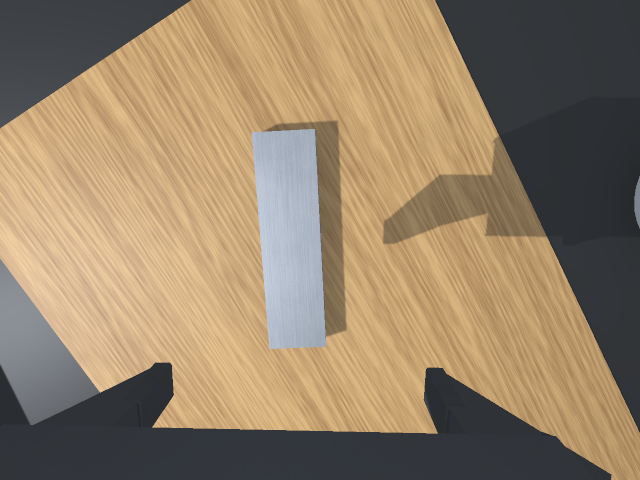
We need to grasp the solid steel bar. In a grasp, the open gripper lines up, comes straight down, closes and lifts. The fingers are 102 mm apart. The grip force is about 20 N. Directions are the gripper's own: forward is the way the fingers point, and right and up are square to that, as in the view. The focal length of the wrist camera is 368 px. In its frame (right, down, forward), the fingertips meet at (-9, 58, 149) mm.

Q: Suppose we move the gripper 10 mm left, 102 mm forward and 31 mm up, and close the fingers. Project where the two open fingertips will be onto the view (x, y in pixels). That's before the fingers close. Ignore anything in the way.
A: (218, 251) and (371, 253)

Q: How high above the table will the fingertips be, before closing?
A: 6 mm

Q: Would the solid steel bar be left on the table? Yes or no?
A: No

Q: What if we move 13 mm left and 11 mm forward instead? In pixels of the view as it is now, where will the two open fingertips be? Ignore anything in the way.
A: (153, 365) and (387, 369)

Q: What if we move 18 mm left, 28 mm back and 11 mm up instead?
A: (83, 395) and (394, 401)

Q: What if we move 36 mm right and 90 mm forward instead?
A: (285, 302) and (443, 305)

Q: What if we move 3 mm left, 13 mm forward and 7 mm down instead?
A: (180, 376) and (409, 380)

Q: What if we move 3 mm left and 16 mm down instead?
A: (168, 414) and (414, 419)

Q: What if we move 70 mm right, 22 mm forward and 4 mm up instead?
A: (341, 348) and (565, 352)

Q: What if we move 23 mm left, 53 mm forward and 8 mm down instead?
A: (170, 339) and (355, 342)
